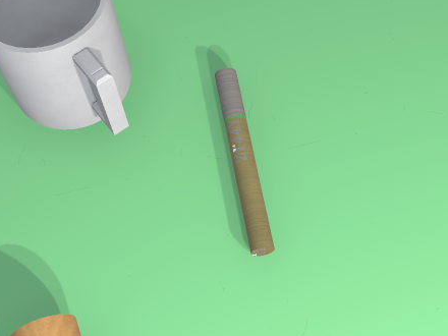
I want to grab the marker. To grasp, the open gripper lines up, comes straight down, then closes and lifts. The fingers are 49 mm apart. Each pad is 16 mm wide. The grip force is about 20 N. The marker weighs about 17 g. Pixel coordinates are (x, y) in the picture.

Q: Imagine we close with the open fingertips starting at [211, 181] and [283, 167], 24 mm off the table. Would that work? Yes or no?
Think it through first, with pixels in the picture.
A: Way in: clear.
Between the pads: nothing. They close 8 mm short of it.
Answer: No
